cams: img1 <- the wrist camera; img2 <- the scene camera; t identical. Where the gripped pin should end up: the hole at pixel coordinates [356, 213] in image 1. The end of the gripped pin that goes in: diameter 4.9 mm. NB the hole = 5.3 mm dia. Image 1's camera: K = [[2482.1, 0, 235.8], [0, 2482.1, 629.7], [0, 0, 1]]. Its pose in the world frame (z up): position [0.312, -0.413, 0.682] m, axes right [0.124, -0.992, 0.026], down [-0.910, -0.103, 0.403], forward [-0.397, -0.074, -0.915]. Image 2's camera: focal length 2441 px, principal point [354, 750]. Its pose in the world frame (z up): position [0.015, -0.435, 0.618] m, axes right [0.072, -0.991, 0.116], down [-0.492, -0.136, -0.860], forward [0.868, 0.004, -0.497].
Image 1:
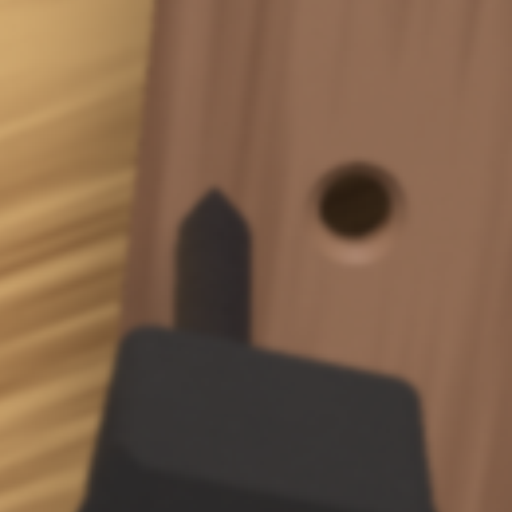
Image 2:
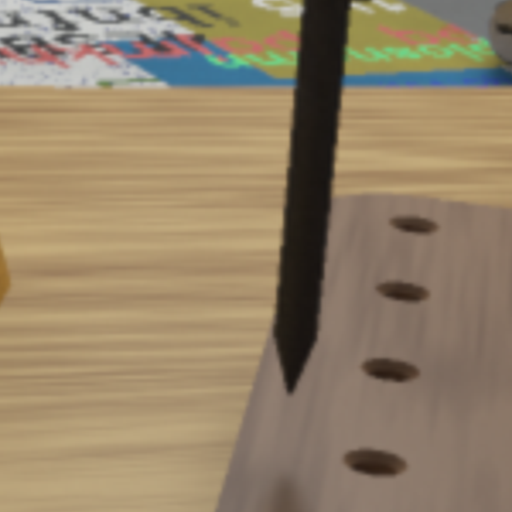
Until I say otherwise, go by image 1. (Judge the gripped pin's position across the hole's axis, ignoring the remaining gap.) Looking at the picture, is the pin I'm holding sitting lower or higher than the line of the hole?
higher
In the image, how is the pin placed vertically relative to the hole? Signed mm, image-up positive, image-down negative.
+3.2 mm
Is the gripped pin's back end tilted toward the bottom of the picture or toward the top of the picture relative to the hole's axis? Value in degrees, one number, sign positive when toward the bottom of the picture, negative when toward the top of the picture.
+9.9
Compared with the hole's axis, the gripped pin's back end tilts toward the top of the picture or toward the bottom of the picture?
down
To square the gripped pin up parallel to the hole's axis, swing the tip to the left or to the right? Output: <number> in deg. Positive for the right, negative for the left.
-1.5
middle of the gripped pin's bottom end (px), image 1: [214, 191]
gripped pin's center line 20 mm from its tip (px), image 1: [212, 324]
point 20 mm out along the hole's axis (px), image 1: [378, 291]
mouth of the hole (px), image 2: [374, 462]
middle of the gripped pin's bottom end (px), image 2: [289, 392]
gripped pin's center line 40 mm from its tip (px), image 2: [321, 56]
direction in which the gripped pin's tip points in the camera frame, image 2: [-0.10, 0.76, 0.64]
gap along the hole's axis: 0.62 cm
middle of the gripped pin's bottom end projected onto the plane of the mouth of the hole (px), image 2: [284, 443]
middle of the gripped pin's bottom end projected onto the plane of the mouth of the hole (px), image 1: [213, 170]
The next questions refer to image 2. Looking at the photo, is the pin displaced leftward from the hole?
Yes
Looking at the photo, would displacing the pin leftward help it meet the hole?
No
